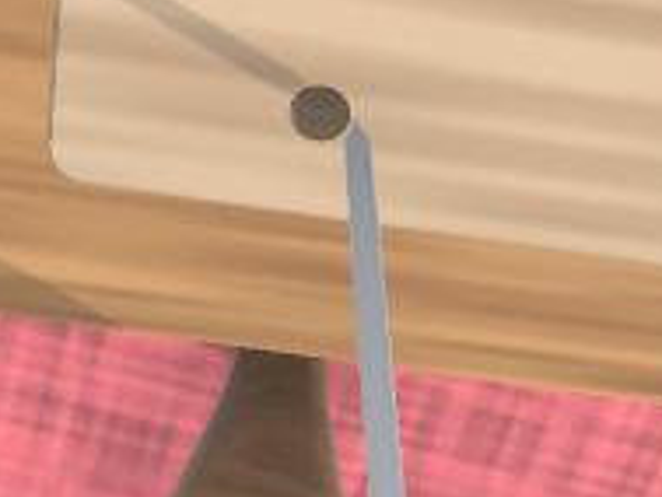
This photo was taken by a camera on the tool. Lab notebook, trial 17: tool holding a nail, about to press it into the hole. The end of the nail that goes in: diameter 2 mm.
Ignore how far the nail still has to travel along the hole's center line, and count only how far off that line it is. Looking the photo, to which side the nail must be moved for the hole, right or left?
Left
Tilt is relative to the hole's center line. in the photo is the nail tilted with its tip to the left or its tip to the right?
left
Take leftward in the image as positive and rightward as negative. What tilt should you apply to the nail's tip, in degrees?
-6°
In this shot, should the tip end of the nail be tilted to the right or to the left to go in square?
It should be tilted to the right.
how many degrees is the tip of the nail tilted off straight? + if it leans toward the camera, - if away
+7°
